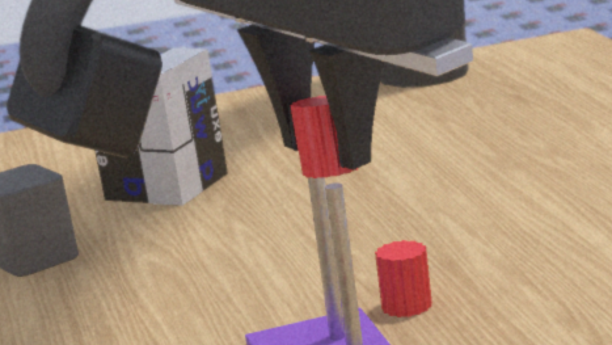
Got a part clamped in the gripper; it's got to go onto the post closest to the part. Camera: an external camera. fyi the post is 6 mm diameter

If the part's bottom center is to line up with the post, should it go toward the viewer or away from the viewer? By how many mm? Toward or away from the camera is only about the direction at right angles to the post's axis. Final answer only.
1.1 mm toward

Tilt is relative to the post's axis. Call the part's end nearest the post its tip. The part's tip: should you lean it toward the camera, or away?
away
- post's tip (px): (333, 186)
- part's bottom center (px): (331, 170)
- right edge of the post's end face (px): (342, 185)
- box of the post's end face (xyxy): [325, 182, 342, 189]
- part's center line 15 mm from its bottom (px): (324, 126)
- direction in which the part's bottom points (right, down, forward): [0.12, 0.94, 0.31]
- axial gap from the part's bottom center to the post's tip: 5.2 mm
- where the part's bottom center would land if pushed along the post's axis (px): (333, 184)
